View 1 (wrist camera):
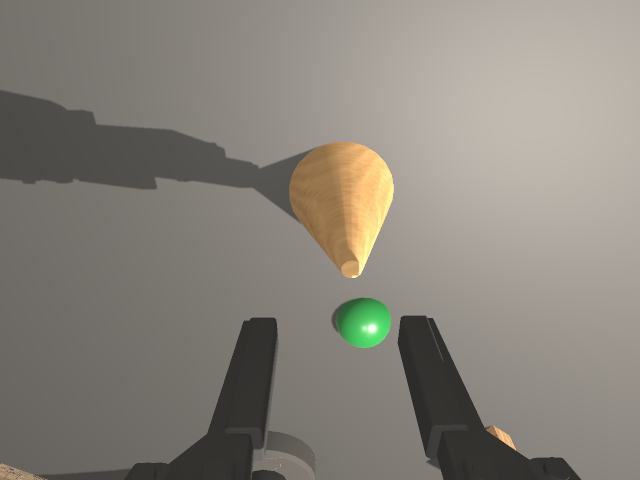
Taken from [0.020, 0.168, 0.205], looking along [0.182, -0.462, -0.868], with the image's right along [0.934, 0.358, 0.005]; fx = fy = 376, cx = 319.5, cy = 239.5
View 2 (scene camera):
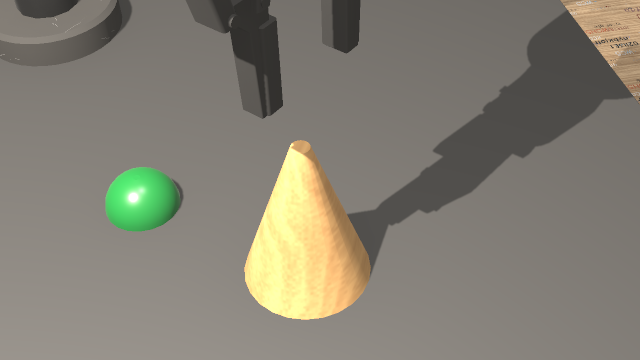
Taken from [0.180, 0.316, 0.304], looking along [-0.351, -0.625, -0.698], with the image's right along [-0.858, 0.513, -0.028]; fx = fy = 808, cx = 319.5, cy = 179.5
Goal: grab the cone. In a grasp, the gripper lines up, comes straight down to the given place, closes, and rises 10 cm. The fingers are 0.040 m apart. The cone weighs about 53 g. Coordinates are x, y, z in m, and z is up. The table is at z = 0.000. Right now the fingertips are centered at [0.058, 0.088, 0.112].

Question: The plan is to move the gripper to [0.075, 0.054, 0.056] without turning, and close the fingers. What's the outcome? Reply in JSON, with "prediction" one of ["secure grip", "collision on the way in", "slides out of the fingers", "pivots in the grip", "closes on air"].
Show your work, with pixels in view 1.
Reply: Open fingertips: [299, 310] and [378, 309]
Their height above the table: 0.056 m
Way in: clear.
Between the pads: nothing. They close 0.023 m to the side of it.
Answer: {"prediction": "closes on air"}

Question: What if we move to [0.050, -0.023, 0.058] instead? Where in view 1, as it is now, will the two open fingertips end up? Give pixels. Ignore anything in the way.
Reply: [215, 395] and [283, 395]

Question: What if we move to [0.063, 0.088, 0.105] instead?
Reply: [294, 322] and [409, 321]
